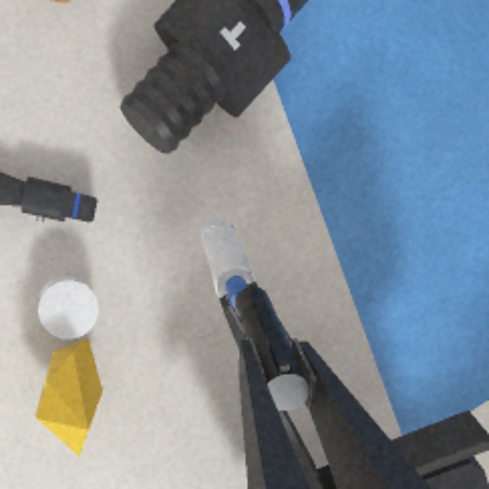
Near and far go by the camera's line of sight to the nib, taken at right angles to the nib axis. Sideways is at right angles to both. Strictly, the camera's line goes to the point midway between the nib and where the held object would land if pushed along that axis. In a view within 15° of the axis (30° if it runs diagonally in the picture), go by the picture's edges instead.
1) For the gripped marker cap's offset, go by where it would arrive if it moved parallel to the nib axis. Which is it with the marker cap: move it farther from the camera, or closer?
Move it farther from the camera, 4.1 mm.

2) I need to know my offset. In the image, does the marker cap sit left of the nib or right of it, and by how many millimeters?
Right of it, 3.4 mm

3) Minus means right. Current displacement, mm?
-3.4 mm
